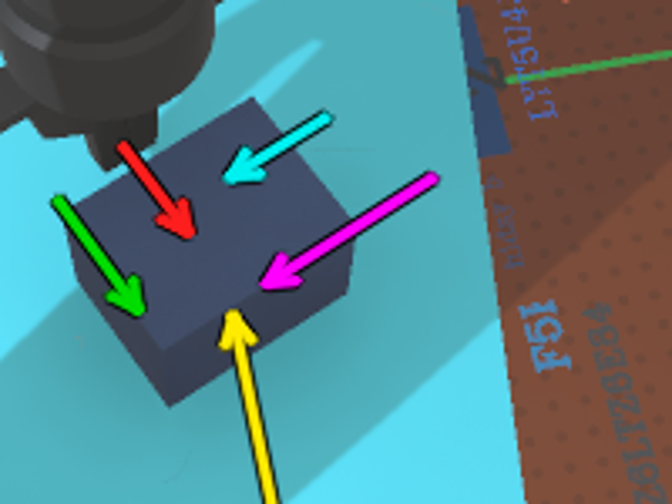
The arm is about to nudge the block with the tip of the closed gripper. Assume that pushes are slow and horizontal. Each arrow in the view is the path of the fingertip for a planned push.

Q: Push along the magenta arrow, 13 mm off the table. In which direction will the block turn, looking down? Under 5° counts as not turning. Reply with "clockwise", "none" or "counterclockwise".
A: clockwise
